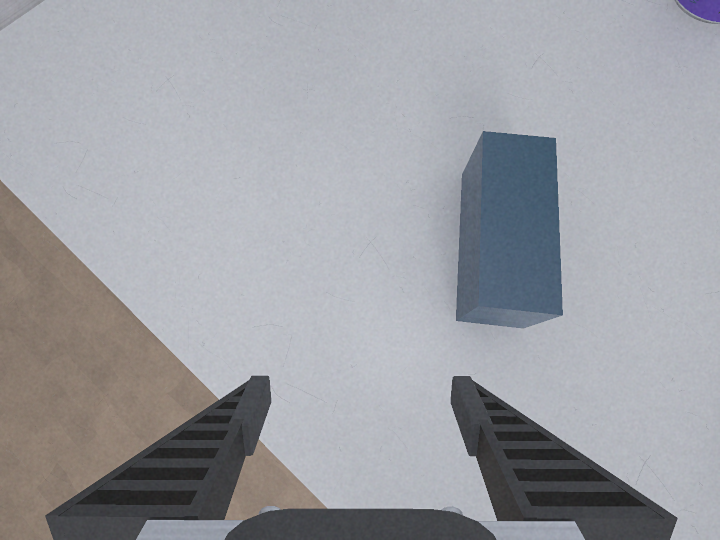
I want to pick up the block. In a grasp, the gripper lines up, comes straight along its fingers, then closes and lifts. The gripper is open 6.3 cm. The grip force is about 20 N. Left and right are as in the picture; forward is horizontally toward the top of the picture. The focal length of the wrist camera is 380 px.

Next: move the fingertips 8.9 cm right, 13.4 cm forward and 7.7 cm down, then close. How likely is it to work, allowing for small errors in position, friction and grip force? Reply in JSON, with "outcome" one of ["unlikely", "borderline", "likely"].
{"outcome": "likely"}

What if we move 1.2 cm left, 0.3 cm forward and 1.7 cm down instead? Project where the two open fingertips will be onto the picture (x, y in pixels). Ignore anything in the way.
(249, 380) and (409, 380)

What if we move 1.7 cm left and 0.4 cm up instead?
(216, 389) and (402, 389)

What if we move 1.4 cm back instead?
(268, 430) and (453, 431)
